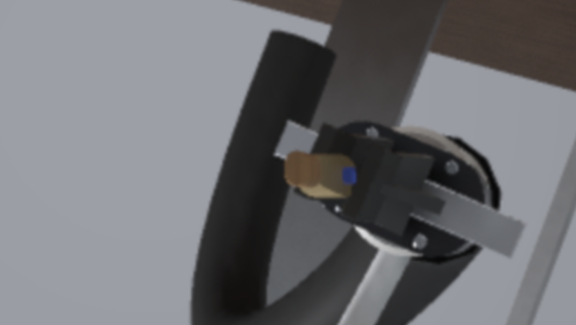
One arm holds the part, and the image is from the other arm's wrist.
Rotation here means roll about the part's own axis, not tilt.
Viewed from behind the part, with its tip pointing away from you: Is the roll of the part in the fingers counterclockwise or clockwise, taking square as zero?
clockwise
